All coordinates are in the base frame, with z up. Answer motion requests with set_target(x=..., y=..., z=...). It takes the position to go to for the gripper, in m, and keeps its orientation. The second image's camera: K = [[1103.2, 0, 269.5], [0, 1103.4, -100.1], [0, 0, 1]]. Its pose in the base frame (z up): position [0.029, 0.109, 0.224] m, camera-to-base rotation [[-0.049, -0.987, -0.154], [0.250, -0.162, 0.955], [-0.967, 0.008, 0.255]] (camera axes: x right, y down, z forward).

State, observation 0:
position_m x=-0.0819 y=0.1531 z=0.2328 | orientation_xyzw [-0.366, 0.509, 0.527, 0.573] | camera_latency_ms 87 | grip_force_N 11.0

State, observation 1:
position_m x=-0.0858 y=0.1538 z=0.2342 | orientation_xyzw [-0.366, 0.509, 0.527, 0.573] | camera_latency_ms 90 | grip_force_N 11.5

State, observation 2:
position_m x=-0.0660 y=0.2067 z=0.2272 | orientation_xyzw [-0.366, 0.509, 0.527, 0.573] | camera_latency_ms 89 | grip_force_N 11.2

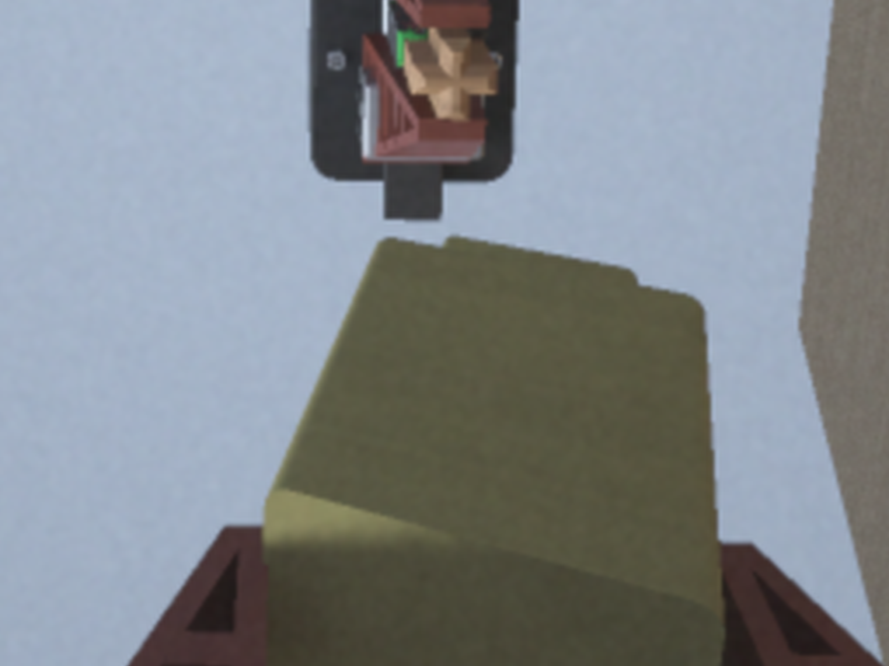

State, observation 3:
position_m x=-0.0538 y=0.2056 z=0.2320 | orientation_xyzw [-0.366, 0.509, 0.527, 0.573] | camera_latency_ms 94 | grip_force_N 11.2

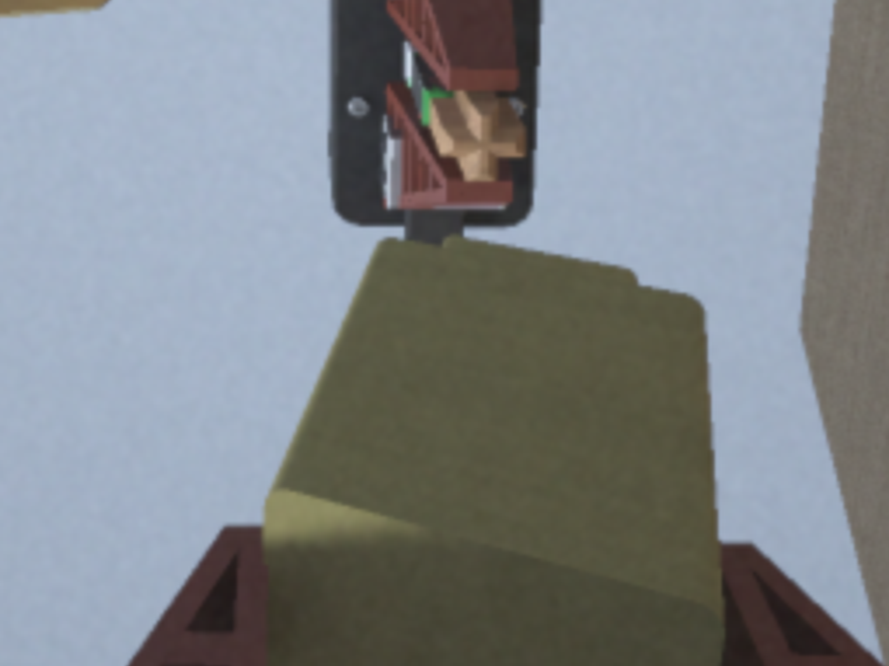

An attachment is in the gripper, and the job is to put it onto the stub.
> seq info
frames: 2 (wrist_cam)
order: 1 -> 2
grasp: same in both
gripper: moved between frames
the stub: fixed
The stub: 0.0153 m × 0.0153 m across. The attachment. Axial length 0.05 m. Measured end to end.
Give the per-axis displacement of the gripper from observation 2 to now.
x=0.0122 y=-0.0011 z=0.0048

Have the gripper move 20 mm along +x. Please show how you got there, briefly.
Now at x=-0.0538 y=0.2056 z=0.2320
Move by x=0.0200 y=0.0000 z=0.0000
x: -0.0538 + 0.0200 = -0.0338
y: 0.2056 + 0.0000 = 0.2056
z: 0.2320 + 0.0000 = 0.2320
Final answer: set_target(x=-0.0338, y=0.2056, z=0.2320)

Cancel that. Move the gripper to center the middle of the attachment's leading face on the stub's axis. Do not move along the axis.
set_target(x=-0.0522, y=0.2065, z=0.2282)
